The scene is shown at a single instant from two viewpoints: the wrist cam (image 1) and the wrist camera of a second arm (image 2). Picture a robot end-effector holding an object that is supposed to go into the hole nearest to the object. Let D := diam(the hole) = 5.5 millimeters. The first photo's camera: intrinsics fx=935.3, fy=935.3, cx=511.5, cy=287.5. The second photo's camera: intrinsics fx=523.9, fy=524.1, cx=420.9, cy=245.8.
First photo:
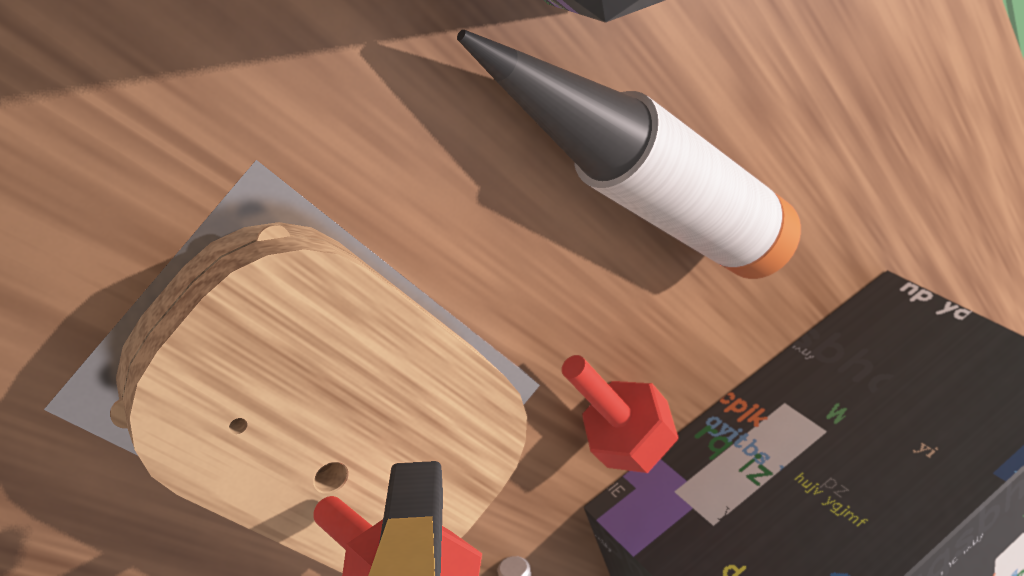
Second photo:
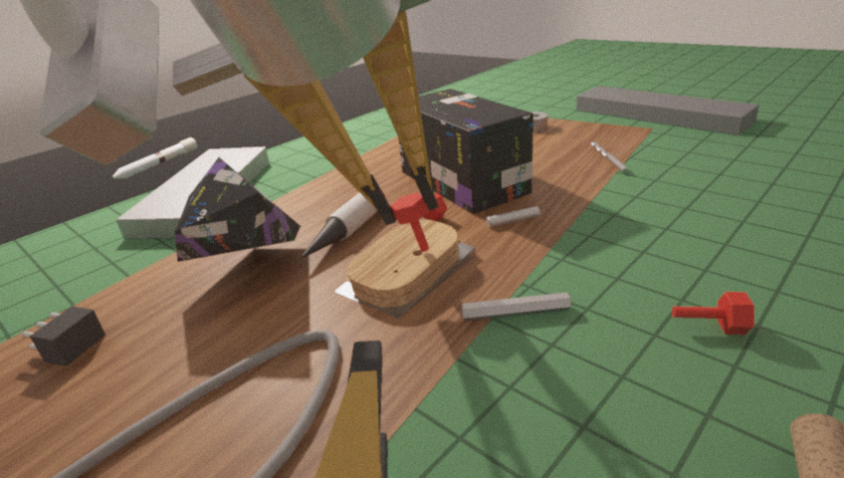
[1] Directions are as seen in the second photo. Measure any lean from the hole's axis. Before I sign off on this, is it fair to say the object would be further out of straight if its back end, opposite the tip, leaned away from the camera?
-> Yes
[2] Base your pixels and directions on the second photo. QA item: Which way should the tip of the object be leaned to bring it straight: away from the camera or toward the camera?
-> The tip should be leaned 6° away from the camera.
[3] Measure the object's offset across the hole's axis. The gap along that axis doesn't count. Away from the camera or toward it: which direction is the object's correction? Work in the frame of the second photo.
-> Away from the camera.
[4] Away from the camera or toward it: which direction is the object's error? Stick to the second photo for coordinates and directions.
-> Toward the camera.
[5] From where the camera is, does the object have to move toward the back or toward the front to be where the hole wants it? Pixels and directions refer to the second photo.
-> back
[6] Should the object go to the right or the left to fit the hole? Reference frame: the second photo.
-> It should go to the left.
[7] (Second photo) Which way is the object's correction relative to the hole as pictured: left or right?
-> Left
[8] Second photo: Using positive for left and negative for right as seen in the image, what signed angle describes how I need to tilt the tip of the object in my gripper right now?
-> 11°
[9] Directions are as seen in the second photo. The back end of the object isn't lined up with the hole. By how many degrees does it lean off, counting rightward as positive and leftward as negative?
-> -11°
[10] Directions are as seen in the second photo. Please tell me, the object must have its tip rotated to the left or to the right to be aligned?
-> To the left.
